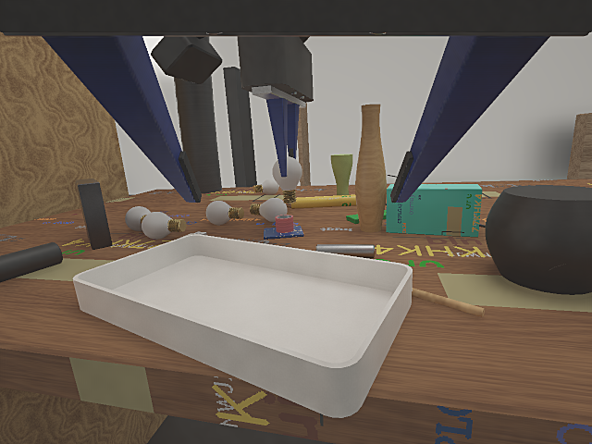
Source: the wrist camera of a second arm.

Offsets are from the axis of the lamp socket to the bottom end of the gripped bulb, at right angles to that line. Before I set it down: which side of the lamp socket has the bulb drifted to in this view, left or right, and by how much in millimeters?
Right, 7 millimeters

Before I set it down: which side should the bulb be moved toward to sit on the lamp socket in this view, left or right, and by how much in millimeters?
Left, 7 millimeters
